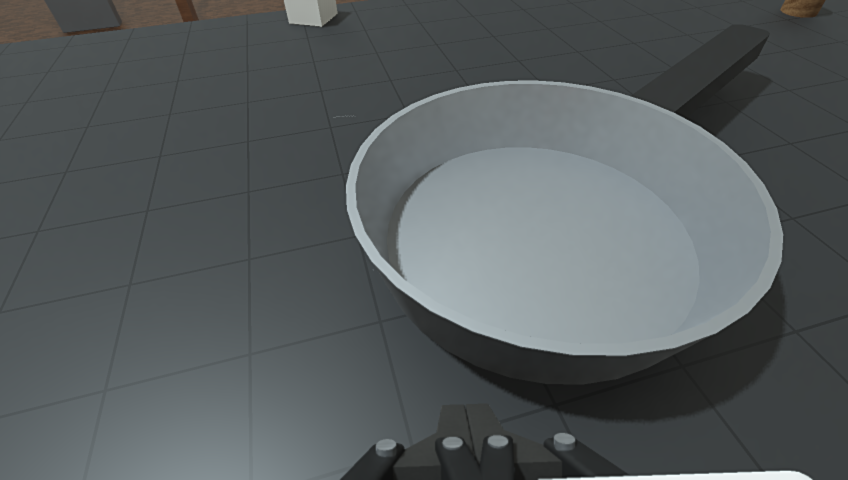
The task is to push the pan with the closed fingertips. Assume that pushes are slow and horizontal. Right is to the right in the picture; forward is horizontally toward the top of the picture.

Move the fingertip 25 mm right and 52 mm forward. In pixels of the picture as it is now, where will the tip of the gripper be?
(524, 277)

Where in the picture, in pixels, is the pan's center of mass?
(554, 206)

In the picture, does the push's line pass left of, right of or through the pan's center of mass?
Through it

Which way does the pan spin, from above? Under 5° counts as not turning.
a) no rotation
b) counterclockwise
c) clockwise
a

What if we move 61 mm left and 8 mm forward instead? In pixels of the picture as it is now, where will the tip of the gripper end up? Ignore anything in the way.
(258, 397)

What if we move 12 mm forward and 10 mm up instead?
(464, 364)
